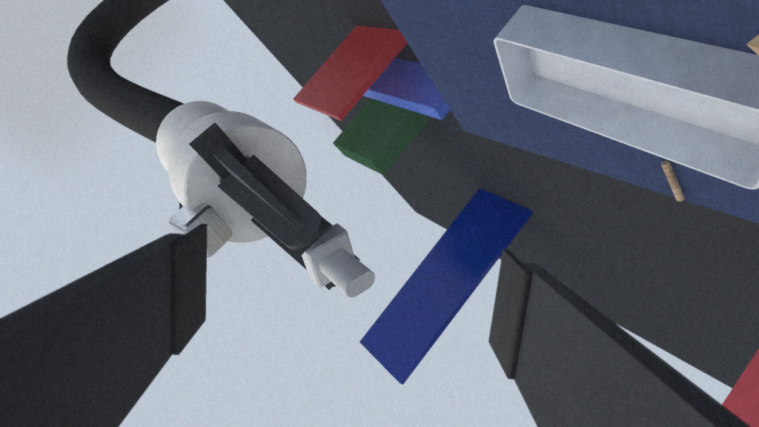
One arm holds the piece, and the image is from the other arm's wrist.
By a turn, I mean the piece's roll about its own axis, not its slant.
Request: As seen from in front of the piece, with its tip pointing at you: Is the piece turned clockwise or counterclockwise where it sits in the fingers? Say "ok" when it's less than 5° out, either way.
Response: Clockwise
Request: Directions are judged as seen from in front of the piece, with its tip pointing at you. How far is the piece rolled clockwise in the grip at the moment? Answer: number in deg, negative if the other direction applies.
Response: 18
